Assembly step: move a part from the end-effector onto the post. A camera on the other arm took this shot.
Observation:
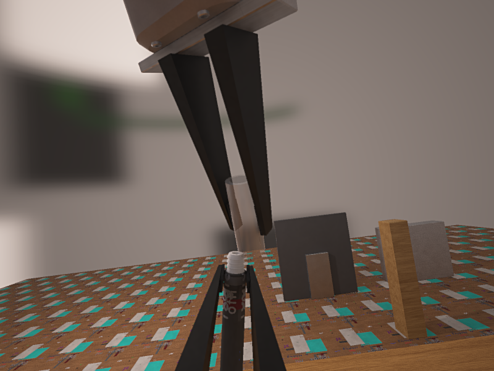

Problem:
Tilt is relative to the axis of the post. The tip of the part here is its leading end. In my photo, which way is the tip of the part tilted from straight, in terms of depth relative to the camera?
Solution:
Away from the camera
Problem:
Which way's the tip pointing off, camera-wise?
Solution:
Away from the camera.
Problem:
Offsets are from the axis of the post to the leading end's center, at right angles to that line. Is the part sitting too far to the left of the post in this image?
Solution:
No
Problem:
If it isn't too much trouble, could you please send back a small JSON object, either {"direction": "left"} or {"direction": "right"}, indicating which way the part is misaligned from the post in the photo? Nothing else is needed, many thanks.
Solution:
{"direction": "right"}
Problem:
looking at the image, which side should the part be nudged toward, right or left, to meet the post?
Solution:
left
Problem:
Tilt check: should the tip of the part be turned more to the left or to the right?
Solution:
left
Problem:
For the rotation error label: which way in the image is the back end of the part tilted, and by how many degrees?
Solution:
Left, 10°
